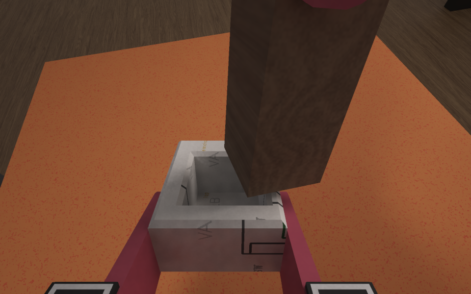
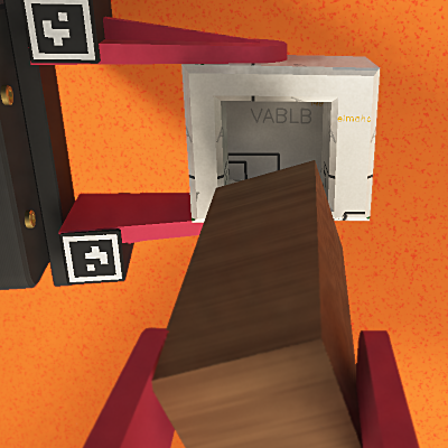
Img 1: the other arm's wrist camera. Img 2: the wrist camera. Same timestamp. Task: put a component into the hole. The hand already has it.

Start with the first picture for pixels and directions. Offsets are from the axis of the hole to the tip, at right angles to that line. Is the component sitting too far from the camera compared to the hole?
Yes
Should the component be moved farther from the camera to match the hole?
No
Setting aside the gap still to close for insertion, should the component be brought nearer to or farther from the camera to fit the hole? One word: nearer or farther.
nearer
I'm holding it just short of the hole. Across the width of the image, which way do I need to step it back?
To the left.
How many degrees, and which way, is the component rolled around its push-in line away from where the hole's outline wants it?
18° counterclockwise.
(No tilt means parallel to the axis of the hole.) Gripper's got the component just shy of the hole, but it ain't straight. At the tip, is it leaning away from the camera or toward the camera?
Away
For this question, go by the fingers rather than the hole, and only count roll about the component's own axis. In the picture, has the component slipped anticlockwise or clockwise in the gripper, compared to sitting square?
anticlockwise
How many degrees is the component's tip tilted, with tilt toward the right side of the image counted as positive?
-4°
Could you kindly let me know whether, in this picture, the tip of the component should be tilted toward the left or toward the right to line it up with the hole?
The tip should be tilted toward the right.
